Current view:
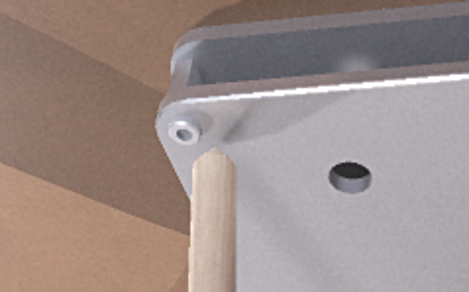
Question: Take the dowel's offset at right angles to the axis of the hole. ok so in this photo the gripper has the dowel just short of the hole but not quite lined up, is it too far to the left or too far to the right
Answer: too far to the left
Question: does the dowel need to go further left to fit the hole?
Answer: no
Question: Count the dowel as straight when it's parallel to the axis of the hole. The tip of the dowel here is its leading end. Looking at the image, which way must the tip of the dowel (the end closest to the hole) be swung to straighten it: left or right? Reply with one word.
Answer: right
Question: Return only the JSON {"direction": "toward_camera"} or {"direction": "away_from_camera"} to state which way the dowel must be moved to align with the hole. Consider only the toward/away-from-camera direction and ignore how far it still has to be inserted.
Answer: {"direction": "away_from_camera"}
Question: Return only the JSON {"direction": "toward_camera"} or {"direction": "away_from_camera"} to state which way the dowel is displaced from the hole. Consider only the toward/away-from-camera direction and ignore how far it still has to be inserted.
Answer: {"direction": "toward_camera"}
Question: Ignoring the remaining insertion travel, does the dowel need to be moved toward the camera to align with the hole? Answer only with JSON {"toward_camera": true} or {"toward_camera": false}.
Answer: {"toward_camera": false}
